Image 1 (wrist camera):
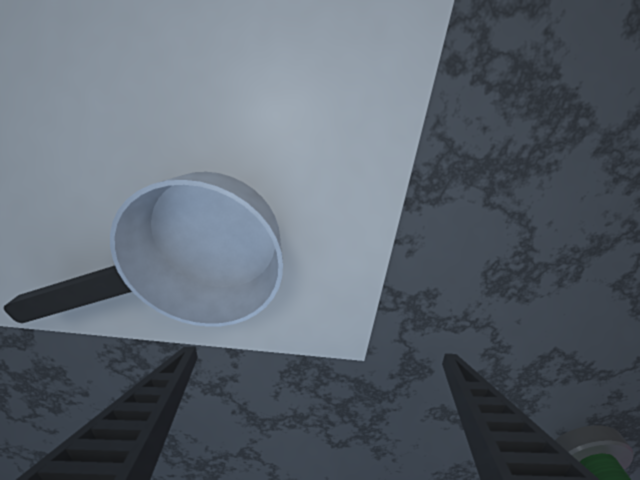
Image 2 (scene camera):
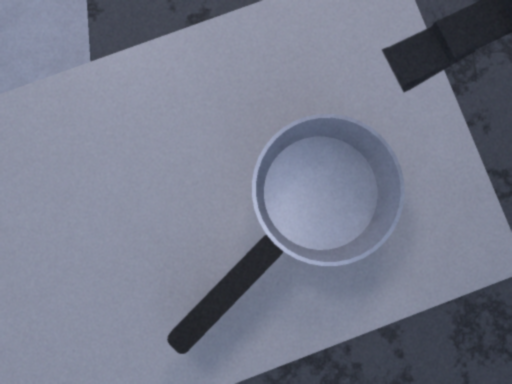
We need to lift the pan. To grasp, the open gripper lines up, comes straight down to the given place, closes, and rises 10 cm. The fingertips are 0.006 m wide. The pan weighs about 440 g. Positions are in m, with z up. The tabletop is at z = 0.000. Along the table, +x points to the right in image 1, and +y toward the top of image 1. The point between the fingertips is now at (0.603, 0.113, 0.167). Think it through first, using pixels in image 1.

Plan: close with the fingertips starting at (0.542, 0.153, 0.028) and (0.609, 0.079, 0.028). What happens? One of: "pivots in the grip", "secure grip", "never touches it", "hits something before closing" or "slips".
Open fingertips: (239, 163) and (330, 253)
Their height above the table: 0.028 m
Way in: clear.
Between the pads: nothing. They close 0.006 m to the side of it.
Answer: never touches it
